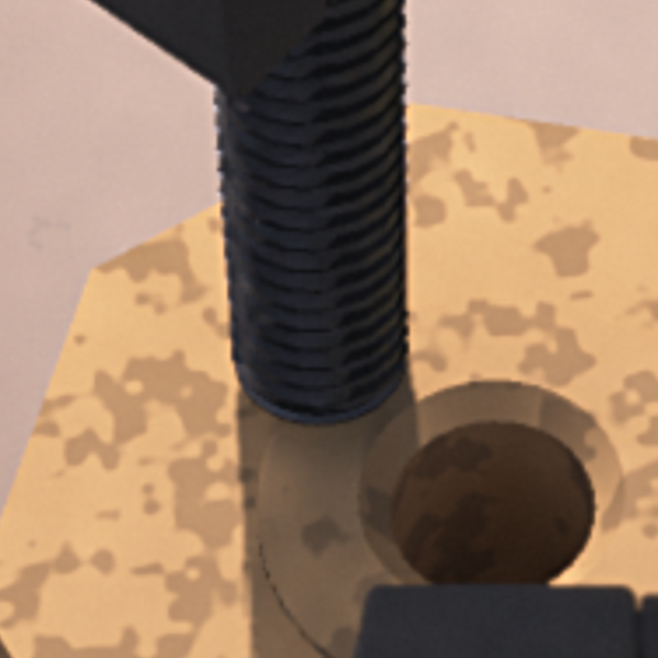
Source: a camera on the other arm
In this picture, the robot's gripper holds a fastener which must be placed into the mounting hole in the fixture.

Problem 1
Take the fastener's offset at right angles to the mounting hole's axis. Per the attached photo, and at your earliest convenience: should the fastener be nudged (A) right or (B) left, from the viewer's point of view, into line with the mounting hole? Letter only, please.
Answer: A

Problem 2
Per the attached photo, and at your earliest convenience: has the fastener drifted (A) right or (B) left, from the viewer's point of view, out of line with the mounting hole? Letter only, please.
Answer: B

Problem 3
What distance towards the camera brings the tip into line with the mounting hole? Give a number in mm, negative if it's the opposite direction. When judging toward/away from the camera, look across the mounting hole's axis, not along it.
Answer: 11

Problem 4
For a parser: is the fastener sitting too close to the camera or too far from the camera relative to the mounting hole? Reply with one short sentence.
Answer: It is too far from the camera.

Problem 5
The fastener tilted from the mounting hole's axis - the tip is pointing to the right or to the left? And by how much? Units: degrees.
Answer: 4° left

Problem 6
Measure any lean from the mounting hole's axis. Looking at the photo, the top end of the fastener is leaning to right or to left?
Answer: right

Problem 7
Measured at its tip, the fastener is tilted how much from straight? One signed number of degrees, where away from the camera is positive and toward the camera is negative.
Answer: -4°

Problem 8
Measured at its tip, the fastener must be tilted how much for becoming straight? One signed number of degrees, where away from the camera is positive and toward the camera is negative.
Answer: +4°

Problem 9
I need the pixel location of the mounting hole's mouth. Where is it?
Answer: (491, 492)

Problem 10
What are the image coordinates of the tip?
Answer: (320, 358)

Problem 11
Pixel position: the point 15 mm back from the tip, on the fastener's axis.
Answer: (314, 208)

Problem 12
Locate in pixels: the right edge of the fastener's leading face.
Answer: (407, 351)

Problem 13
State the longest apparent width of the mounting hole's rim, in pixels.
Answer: 208

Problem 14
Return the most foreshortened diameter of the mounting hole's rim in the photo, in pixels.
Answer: 178

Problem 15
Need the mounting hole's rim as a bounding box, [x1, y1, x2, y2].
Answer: [387, 404, 594, 583]

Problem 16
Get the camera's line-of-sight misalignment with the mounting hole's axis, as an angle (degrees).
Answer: 32

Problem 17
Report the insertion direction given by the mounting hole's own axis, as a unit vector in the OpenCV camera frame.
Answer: [0.05, 0.69, 0.72]

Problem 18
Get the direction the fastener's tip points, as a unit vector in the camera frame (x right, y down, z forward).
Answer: [0.00, 0.74, 0.67]

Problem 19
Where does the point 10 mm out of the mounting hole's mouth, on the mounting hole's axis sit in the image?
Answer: (483, 404)

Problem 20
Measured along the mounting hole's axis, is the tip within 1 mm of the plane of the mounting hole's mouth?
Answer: yes

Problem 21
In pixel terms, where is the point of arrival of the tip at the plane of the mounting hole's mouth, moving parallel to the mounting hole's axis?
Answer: (321, 364)

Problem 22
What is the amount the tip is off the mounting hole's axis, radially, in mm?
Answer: 15
